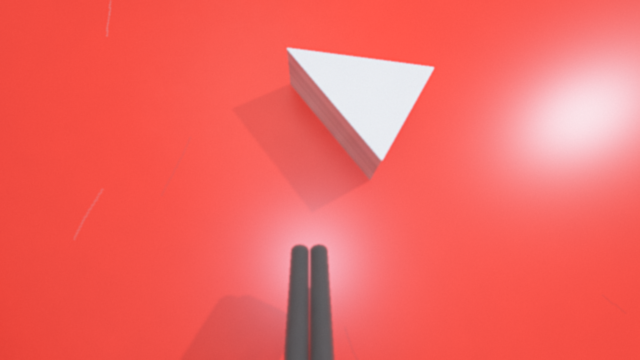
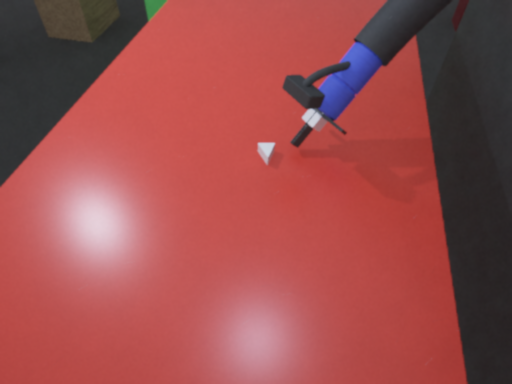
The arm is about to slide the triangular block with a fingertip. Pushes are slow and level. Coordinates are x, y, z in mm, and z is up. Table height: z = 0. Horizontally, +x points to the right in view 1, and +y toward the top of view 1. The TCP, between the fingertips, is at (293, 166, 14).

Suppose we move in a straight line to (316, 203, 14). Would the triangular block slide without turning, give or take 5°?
No

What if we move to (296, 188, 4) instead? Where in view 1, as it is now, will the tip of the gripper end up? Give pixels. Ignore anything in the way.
(322, 196)
